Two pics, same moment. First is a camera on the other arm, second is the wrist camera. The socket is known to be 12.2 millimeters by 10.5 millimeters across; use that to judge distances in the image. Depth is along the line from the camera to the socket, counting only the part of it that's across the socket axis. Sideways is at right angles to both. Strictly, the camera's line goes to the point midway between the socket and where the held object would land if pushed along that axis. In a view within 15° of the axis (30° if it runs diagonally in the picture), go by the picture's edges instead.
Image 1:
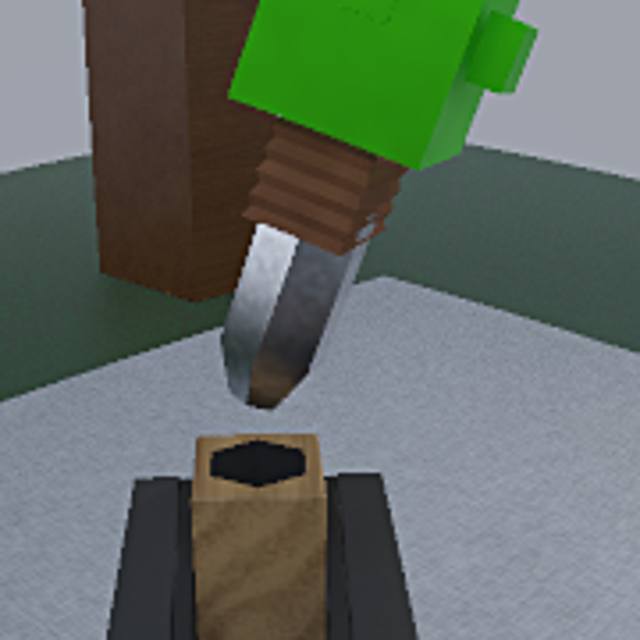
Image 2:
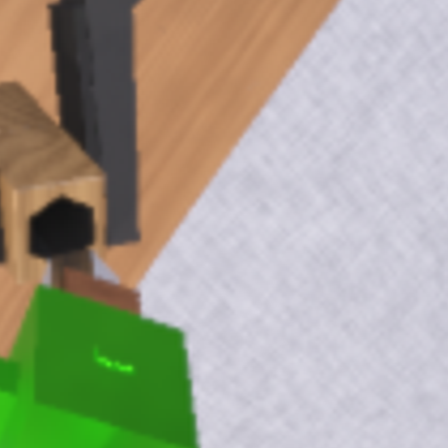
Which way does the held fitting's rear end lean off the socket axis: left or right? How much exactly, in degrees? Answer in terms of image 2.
Left, 16°
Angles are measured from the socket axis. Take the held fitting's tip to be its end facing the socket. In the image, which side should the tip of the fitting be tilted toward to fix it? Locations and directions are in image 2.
Left
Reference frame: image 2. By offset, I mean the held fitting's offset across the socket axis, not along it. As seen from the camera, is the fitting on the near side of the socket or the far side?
far
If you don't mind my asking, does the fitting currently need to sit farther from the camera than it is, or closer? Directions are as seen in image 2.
closer
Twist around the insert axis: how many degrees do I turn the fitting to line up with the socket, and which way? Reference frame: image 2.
21°, counterclockwise
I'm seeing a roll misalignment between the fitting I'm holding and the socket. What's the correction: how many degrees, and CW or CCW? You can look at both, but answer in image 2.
21° CCW
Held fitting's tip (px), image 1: (255, 397)
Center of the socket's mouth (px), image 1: (257, 462)
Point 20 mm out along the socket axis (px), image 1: (254, 289)
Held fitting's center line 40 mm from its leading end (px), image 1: (380, 52)
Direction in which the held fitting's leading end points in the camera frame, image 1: [-0.31, 0.81, 0.51]
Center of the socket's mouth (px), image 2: (61, 231)
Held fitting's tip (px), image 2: (77, 266)
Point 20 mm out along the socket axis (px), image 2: (109, 291)
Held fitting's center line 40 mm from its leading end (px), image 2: (79, 417)
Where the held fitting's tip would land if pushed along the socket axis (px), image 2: (62, 247)
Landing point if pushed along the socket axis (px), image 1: (256, 452)
